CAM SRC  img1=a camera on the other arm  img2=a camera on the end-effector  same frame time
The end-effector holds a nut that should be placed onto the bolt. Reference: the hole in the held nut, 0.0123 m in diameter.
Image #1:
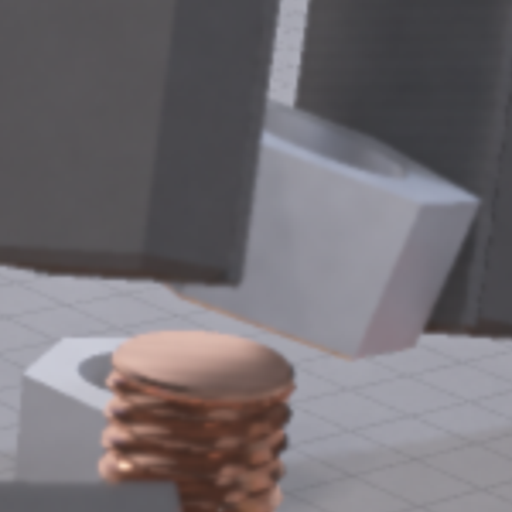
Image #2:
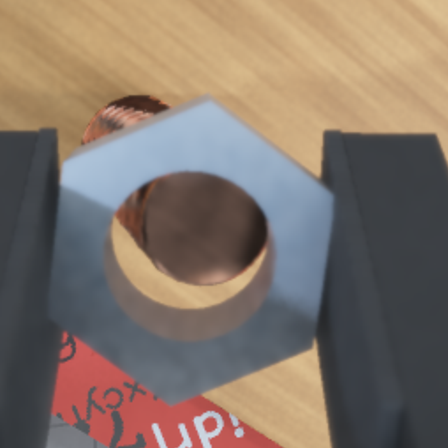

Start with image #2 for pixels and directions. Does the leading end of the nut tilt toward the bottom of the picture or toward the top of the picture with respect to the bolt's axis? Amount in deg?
down, 7°
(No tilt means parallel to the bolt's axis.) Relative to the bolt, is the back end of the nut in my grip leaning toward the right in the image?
No
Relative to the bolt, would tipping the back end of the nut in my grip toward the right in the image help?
Yes
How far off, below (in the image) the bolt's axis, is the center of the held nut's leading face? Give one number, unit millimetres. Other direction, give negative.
0
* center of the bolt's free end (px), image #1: (203,359)
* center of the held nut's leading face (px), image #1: (250,291)
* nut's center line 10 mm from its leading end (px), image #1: (313,141)
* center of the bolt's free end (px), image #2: (210,221)
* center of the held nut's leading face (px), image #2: (190,232)
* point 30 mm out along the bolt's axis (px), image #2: (350,354)
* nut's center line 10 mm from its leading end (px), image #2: (190,256)
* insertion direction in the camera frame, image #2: [-0.28, -0.27, 0.92]
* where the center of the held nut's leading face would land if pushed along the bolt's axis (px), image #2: (176,218)
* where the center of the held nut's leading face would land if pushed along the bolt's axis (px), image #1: (242,354)
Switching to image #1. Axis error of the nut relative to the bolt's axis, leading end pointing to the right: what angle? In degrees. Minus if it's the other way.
-16
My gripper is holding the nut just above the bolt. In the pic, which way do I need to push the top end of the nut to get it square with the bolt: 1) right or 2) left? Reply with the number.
2
